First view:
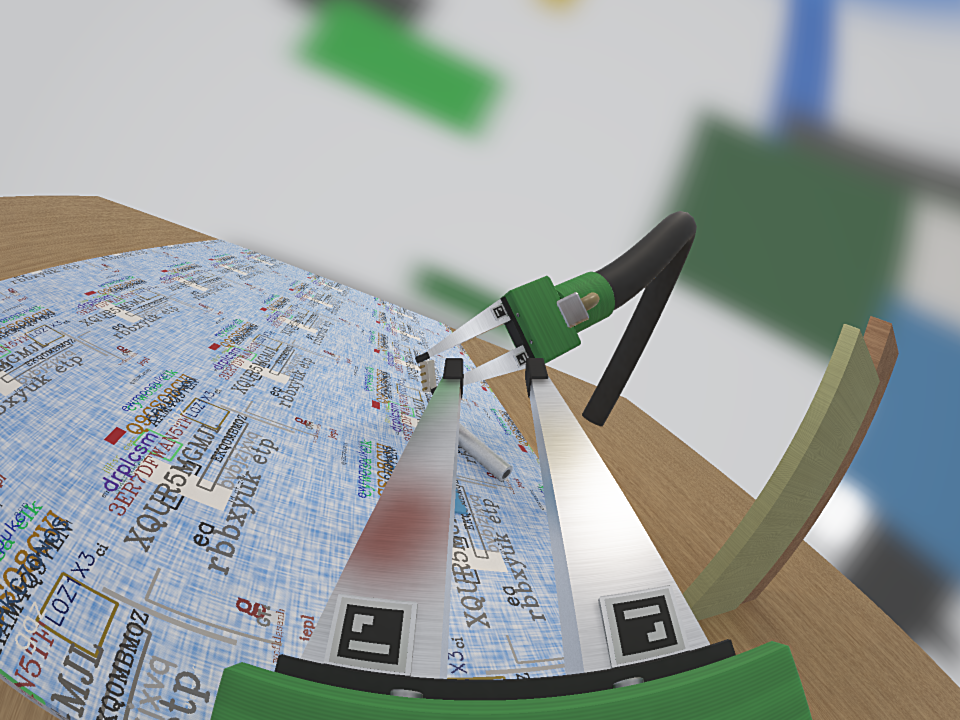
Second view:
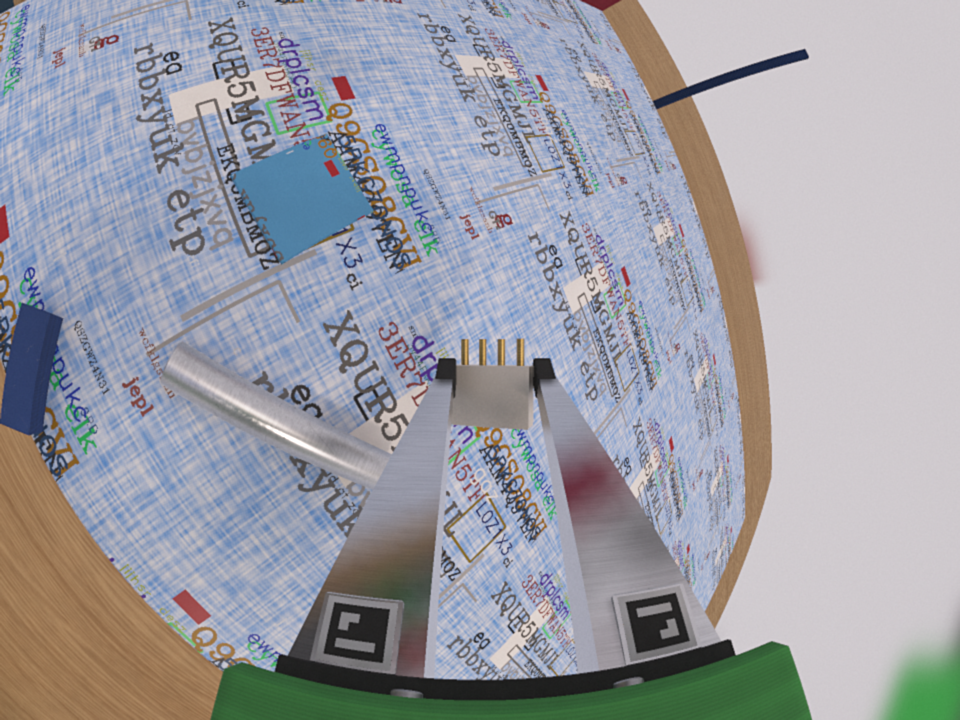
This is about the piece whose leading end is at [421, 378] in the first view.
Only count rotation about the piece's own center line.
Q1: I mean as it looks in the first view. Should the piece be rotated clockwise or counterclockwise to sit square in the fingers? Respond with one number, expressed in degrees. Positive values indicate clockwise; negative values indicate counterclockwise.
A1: -20

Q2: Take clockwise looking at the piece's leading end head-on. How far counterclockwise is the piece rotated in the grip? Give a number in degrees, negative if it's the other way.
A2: -20

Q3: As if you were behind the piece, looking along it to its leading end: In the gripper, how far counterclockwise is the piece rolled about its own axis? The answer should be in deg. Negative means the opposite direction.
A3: +20

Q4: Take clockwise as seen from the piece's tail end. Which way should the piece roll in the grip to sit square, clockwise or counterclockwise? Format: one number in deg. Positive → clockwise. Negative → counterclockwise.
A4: +20

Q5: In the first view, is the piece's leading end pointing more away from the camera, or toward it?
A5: toward
